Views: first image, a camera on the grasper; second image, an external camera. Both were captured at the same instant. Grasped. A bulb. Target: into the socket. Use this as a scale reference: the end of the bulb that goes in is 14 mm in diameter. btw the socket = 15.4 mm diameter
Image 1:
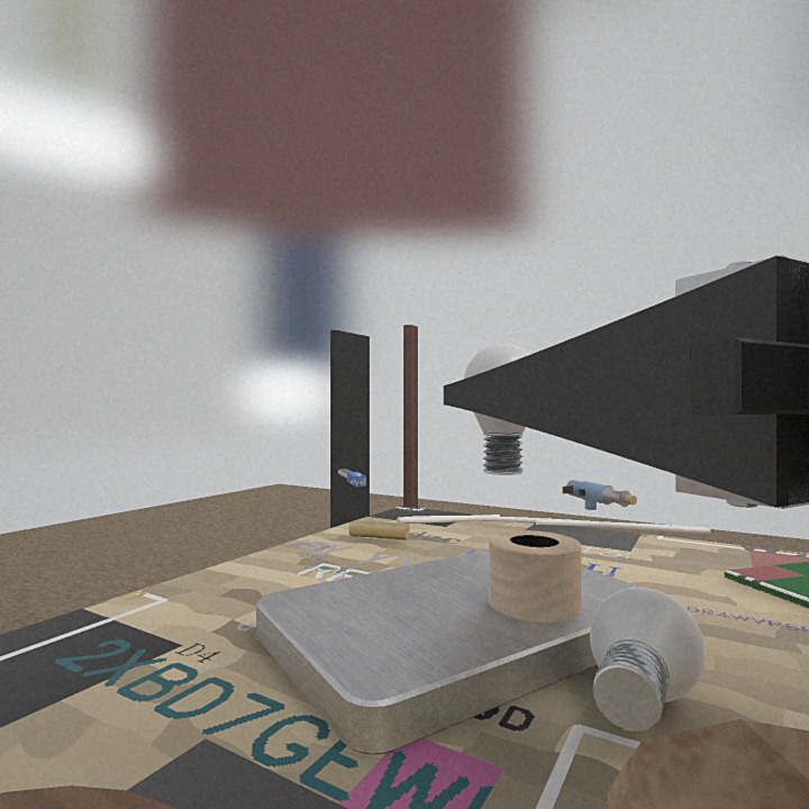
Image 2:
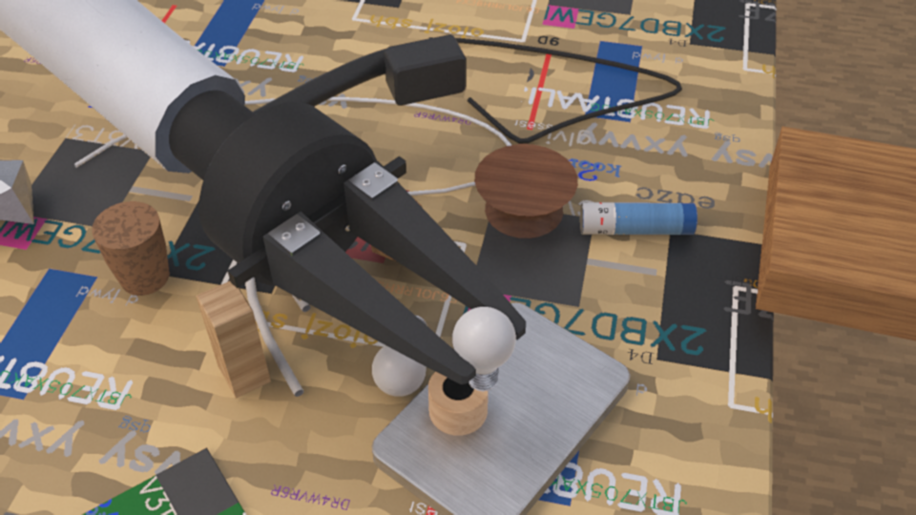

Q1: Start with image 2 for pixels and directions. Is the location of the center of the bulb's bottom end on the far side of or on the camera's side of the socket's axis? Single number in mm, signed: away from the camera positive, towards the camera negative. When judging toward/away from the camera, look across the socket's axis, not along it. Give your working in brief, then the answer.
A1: Image 2: bottom at (483,379), socket at (458,387)
Image 1: bottom at (502,472), socket at (534,540)
Let g be the gap along the axis, d the offset away from image 2's camera, and s the offset to the right in image 2
s ≈ 11.4 mm
In image 2 it looks 3.4 mm out along the axis: 0.56 g + 0.83 d - 0.02 s = 3.4
In image 1 it looks 22.0 mm out along the axis: 0.97 g - 0.24 d + 0.02 s = 22.0
Solving: g = 20.2 mm, d = -9.2 mm
So: -9.2
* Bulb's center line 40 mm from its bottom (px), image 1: (502,355)
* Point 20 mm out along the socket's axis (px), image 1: (534,478)
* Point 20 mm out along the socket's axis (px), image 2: (458,362)
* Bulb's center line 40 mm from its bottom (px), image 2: (484,325)
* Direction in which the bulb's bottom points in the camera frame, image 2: [0.00, 0.66, 0.75]
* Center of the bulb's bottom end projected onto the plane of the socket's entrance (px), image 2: (482,404)
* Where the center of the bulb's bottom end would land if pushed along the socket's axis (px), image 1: (502,531)
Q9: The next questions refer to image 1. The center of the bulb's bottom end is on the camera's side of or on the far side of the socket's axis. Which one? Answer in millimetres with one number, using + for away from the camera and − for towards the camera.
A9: 10.7
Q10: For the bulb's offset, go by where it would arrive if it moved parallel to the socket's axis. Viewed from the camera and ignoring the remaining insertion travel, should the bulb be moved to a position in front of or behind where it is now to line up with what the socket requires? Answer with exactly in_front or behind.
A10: in_front
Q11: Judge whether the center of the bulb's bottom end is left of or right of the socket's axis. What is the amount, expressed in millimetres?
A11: Left, 10.1 mm
